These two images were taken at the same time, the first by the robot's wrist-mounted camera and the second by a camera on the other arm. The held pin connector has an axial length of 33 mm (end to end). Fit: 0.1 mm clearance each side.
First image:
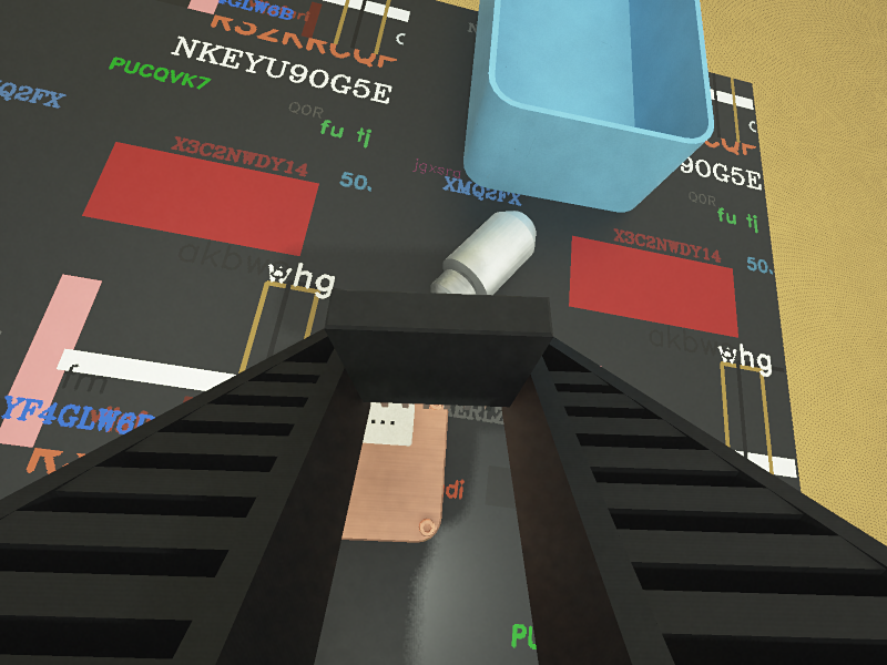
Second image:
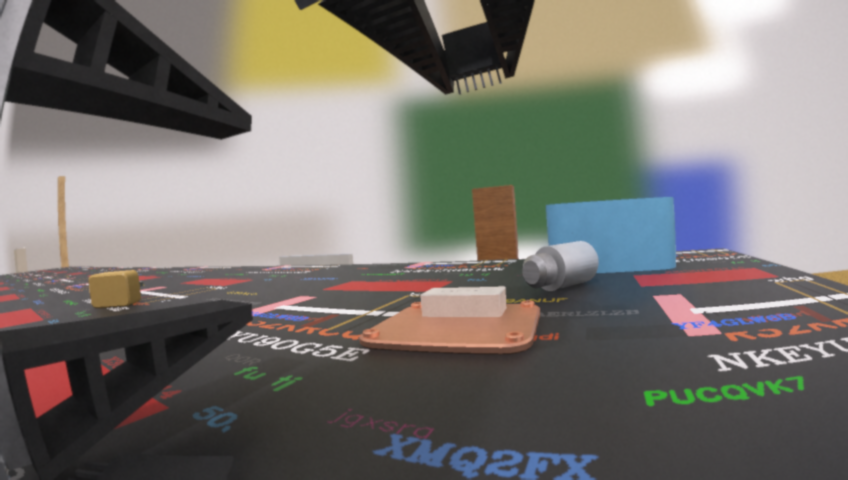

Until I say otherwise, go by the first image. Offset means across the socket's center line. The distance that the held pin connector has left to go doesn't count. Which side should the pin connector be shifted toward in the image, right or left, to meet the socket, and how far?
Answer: Left, 14.1 mm
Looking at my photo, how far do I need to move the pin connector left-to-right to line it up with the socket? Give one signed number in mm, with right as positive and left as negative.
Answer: -14.1 mm
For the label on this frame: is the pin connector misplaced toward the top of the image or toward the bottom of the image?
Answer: Bottom
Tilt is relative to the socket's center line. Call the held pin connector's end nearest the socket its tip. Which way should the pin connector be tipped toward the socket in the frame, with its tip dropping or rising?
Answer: rising
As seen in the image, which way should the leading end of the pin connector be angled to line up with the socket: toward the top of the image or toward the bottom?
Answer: top
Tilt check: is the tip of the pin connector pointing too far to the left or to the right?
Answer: right
